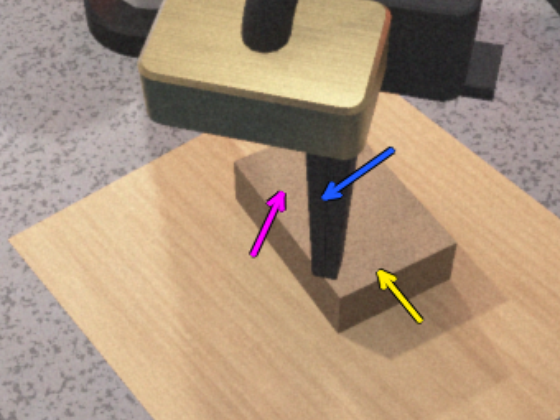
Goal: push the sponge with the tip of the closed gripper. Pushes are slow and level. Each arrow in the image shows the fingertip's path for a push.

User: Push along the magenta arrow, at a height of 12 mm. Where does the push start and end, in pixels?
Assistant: From (253, 254) to (281, 194)

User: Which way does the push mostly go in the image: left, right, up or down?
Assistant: up

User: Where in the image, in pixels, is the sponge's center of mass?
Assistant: (340, 219)

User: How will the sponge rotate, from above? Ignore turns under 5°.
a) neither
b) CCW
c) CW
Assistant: c
